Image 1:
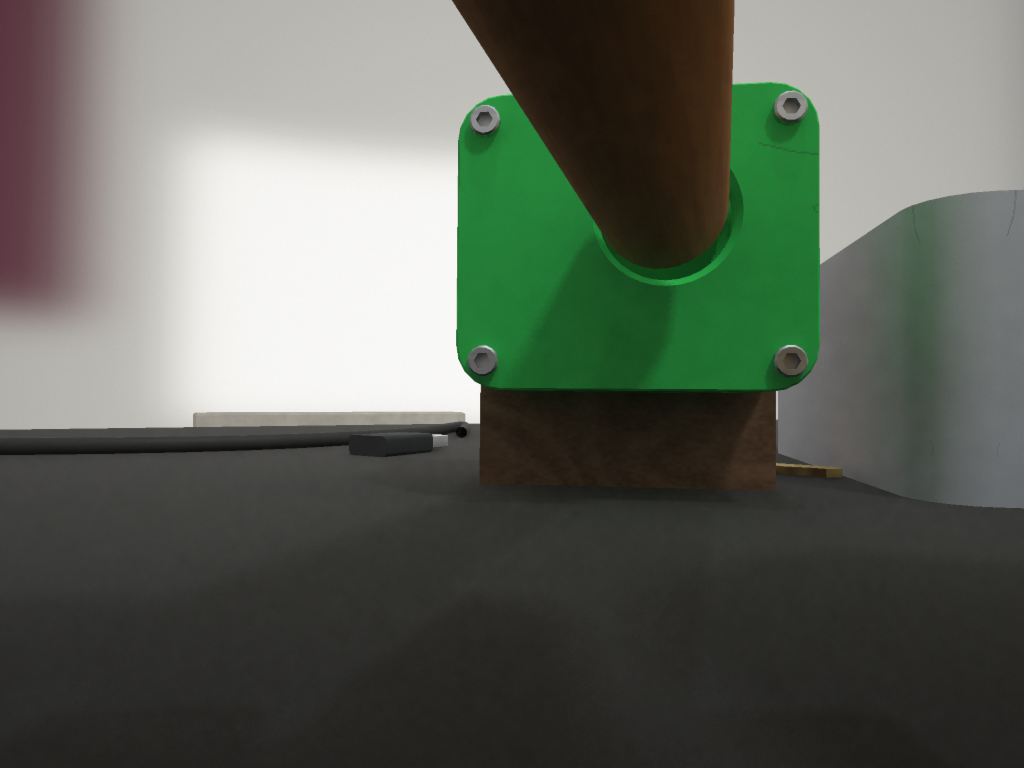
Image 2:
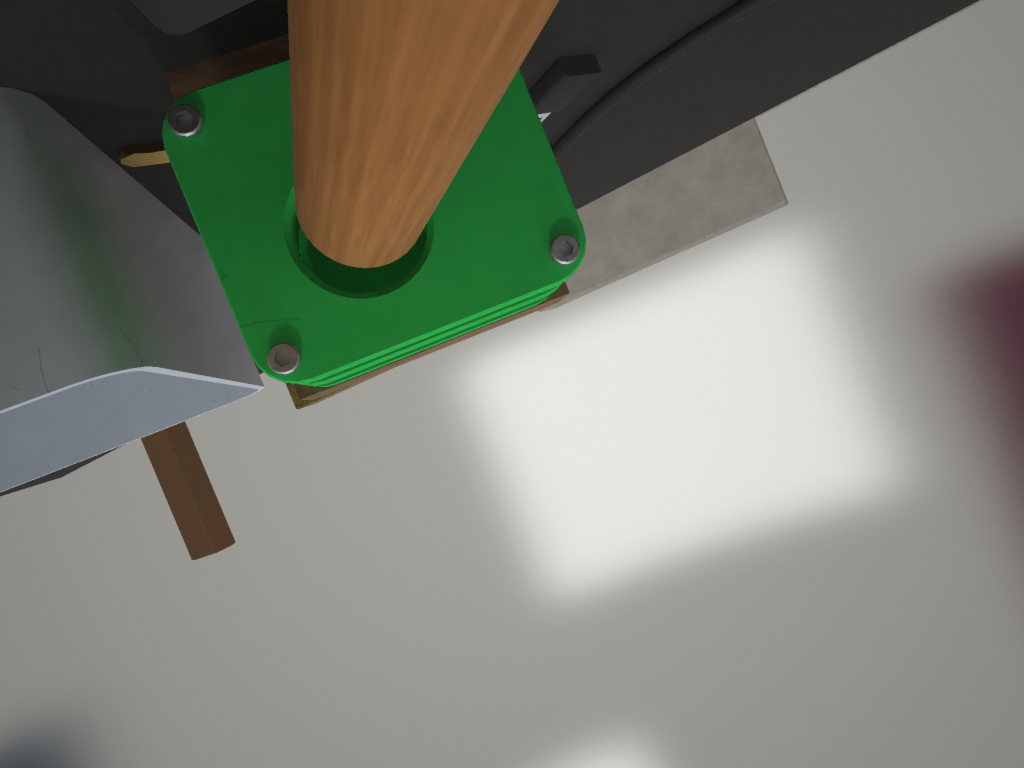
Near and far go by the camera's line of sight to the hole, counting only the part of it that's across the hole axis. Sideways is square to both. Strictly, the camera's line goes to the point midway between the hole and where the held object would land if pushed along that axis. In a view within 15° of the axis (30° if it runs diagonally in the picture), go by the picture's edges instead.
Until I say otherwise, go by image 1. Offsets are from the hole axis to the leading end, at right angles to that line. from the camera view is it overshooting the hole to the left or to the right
to the left

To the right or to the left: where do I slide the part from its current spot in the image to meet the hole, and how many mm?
To the right, 0.8 mm

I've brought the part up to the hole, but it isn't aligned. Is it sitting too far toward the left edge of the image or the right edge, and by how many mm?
The left edge, 0.8 mm

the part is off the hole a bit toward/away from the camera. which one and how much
toward, 1.4 mm

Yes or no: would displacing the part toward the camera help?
No

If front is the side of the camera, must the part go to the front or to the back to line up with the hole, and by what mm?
To the back, 1.4 mm.

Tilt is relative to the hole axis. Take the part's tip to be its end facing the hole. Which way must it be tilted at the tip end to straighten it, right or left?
left

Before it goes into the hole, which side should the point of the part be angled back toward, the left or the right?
It should be angled back toward the left.

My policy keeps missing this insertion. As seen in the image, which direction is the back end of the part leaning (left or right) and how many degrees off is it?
Left, 11 degrees
